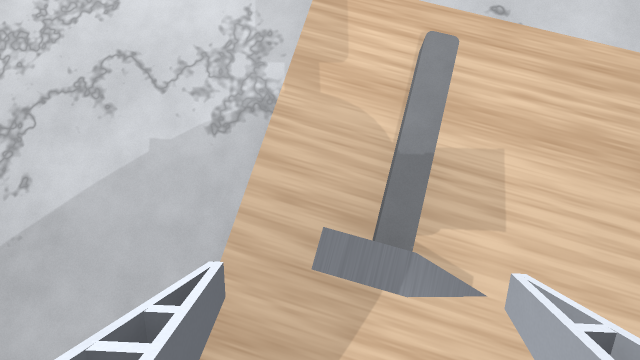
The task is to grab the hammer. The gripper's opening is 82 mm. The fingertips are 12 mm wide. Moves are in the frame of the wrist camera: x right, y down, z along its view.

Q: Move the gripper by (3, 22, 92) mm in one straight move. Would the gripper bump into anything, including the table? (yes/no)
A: no

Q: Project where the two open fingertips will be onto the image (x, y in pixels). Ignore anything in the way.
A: (272, 275) and (426, 281)

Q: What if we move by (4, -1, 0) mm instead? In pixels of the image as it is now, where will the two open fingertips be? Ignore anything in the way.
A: (239, 277) and (523, 289)
